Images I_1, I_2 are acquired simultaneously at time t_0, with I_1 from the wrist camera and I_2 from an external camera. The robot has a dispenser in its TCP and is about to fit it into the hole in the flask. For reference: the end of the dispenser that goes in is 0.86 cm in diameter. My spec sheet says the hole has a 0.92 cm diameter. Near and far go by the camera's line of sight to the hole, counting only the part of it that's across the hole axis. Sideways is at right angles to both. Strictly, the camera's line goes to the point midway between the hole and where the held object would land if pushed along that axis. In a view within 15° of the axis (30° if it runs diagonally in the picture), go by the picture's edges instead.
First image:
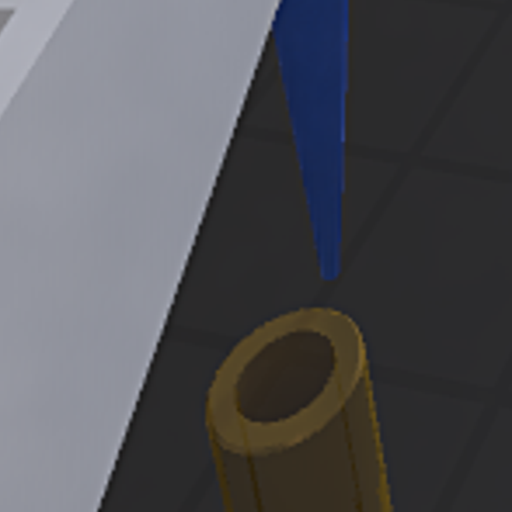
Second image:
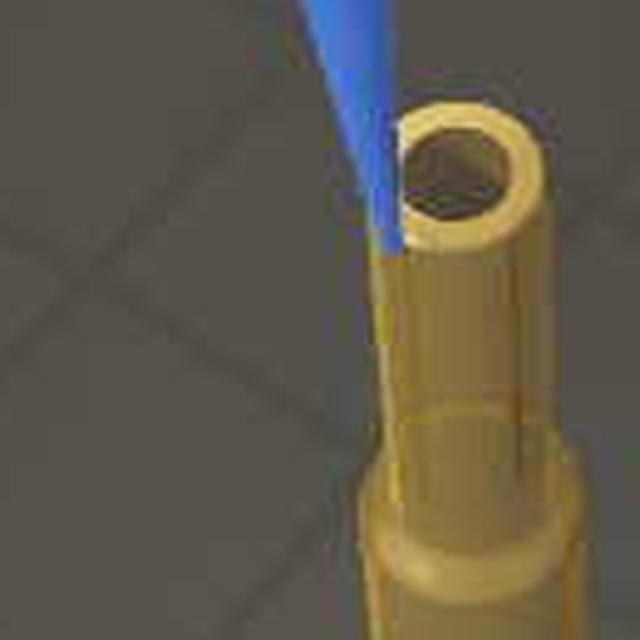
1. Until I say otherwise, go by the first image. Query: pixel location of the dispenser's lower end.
[330, 273]
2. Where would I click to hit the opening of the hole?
[285, 375]
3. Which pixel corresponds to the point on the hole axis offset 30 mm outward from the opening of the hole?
[241, 143]
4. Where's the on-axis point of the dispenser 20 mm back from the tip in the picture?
[319, 126]
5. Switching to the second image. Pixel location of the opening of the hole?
[455, 173]
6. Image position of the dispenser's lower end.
[391, 244]
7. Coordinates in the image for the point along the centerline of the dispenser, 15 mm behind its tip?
[370, 124]
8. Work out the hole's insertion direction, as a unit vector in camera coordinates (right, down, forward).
[-0.03, 0.71, 0.71]
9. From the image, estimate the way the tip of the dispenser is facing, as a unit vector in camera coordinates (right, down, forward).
[0.04, 0.73, 0.68]
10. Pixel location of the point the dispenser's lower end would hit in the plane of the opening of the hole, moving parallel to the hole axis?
[393, 259]
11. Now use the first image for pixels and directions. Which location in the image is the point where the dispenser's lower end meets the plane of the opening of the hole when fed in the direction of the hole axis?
[333, 287]
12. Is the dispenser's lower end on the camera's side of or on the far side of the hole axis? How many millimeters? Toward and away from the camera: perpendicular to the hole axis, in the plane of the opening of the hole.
7.5 mm to the far side
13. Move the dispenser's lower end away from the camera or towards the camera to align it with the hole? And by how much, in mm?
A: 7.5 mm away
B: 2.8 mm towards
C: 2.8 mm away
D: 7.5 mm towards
D
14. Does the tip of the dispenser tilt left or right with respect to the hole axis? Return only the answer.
Left
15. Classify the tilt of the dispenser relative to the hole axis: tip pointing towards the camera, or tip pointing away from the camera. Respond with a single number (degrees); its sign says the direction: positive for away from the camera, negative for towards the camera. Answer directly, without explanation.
2
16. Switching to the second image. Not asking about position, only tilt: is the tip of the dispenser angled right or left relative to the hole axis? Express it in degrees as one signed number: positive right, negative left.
4
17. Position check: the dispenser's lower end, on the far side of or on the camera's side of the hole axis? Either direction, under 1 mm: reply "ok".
Camera's side
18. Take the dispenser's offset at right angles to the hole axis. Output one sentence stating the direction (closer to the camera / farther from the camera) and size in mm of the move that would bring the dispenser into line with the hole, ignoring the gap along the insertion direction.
Move it 7.7 mm farther from the camera.
